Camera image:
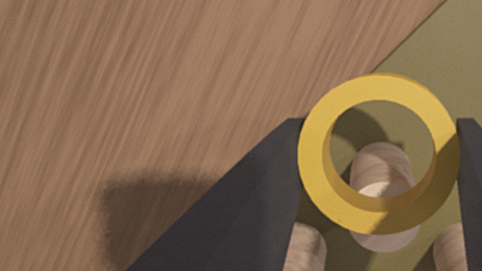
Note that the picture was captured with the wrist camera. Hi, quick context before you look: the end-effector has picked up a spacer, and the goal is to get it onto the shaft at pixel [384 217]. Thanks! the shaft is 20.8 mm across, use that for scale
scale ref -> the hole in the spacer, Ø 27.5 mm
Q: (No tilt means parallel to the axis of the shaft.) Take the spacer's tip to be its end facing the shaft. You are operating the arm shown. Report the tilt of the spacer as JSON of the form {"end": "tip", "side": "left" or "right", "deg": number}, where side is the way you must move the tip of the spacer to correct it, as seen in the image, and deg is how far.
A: {"end": "tip", "side": "left", "deg": 3}
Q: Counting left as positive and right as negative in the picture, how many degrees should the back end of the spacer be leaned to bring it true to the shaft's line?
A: -3°
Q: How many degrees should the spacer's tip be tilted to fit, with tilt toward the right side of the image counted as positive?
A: -3°
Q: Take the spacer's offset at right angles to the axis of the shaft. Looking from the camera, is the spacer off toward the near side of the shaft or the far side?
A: Near side
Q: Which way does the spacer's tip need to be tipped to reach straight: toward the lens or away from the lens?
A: Toward the lens, by 5°.
